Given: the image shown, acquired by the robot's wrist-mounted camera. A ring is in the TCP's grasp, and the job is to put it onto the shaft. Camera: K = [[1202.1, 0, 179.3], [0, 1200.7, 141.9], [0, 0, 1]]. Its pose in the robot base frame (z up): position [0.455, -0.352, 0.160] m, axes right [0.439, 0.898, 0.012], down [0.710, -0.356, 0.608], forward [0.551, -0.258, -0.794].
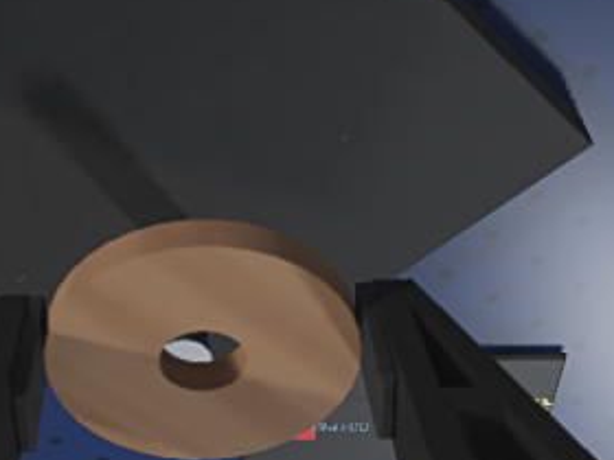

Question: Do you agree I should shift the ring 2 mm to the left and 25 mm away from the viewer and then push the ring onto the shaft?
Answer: Yes. It's already straight, so go ahead.
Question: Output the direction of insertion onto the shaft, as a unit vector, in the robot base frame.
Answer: [0.00, 0.00, -1.00]
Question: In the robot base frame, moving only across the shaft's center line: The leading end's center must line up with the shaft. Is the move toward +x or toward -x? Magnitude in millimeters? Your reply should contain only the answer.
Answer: +x, 22 mm
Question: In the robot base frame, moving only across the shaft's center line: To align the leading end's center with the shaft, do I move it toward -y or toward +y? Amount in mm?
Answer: -y, 13 mm
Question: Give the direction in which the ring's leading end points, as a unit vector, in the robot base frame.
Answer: [-0.01, 0.01, -1.00]
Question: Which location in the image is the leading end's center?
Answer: [201, 332]
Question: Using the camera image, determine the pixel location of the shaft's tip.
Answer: [183, 359]
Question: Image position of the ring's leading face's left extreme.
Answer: [48, 336]
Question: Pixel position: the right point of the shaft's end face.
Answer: [211, 359]
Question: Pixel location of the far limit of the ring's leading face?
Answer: [203, 429]
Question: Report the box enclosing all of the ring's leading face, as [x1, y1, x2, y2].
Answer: [47, 218, 355, 429]
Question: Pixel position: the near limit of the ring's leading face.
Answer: [199, 217]
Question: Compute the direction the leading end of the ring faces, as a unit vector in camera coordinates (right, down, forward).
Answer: [-0.01, -0.62, 0.78]
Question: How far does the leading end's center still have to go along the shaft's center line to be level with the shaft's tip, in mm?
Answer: 19 mm
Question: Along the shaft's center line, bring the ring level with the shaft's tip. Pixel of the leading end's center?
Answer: [197, 226]
